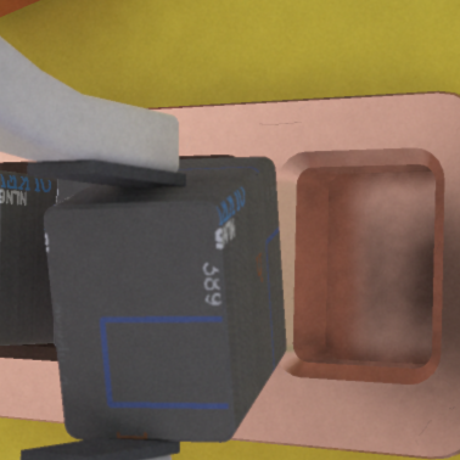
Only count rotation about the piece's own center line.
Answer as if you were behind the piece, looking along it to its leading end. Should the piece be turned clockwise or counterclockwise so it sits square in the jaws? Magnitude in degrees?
2.1 degrees clockwise
